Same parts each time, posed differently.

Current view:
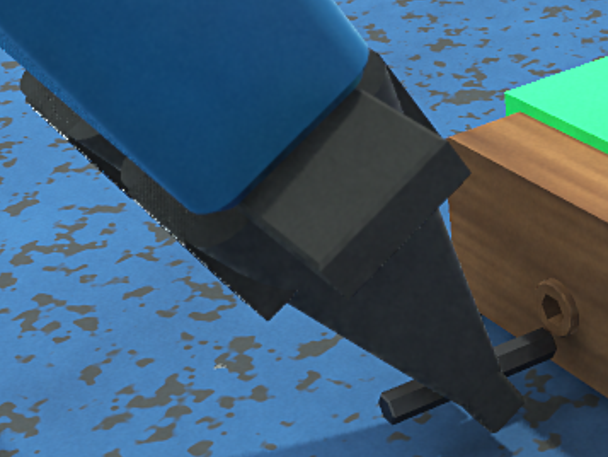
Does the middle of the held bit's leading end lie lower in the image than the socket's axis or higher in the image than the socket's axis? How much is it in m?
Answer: lower, 0.005 m

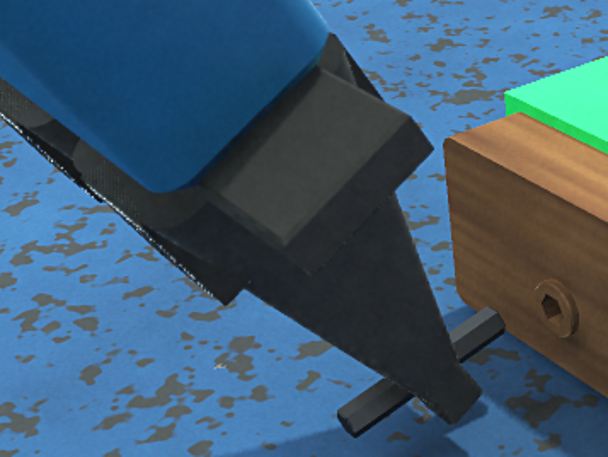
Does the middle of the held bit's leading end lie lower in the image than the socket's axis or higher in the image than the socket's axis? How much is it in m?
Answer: higher, 0.003 m

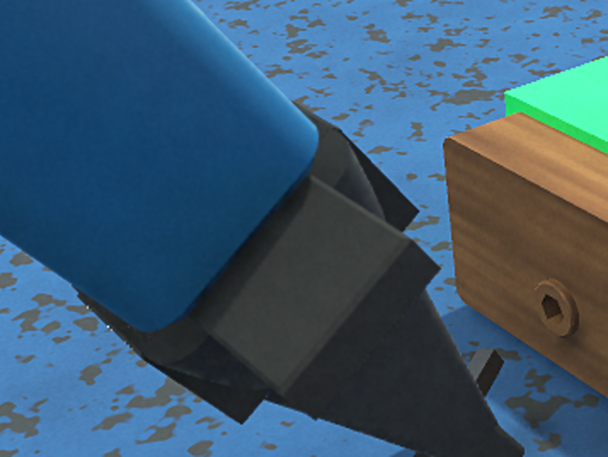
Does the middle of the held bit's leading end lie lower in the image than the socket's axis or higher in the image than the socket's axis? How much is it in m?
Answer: lower, 0.003 m

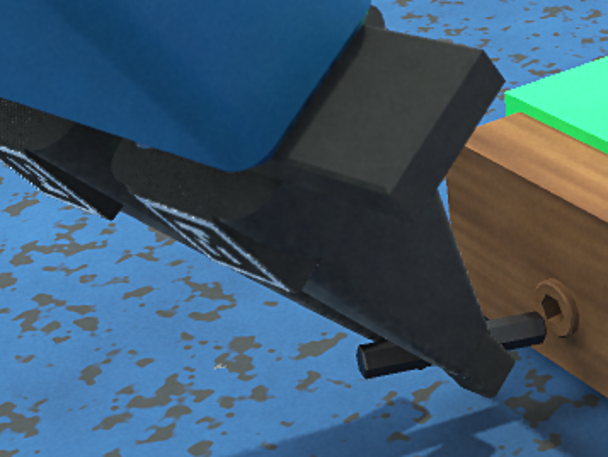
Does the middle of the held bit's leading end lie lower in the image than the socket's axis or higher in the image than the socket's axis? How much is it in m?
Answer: lower, 0.002 m

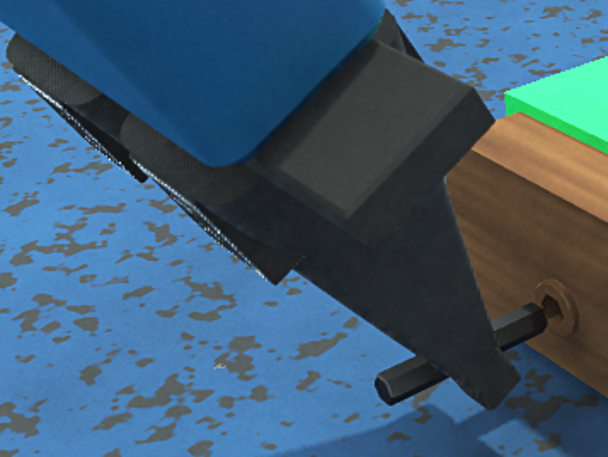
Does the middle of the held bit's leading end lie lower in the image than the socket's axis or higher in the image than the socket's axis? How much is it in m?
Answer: 0.000 m

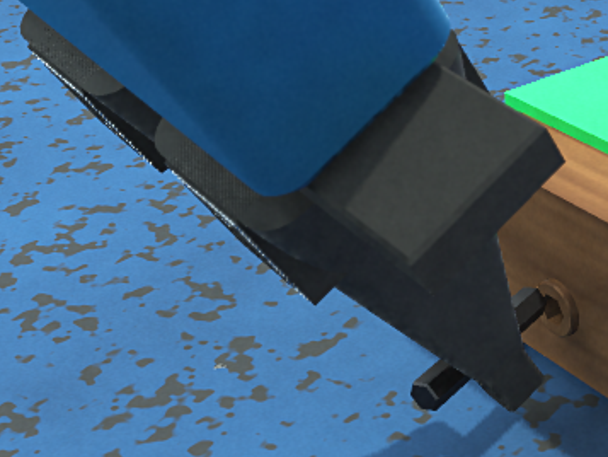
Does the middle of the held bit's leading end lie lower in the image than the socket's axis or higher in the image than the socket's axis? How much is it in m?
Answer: higher, 0.003 m

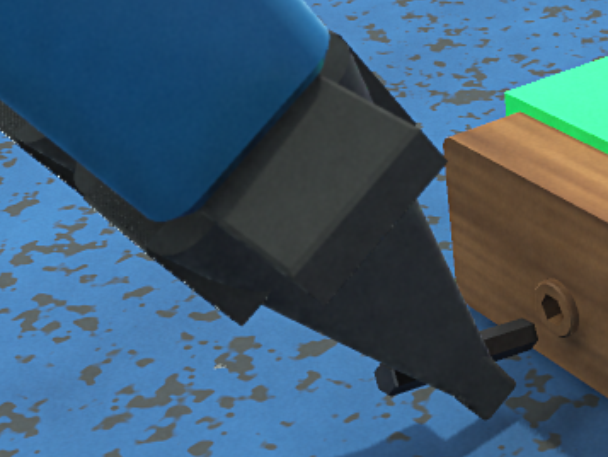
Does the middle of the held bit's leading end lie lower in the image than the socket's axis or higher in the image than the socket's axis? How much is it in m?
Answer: lower, 0.002 m
